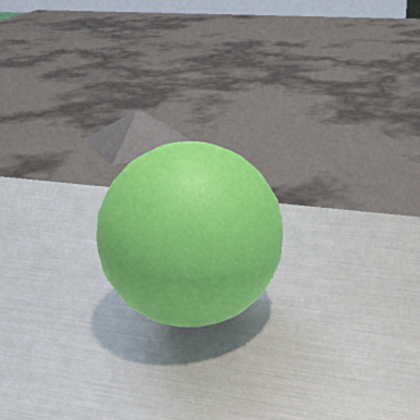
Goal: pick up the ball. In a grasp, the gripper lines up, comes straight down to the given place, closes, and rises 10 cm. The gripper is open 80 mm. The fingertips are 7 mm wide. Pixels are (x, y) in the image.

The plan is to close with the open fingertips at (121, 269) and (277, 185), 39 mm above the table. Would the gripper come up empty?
No
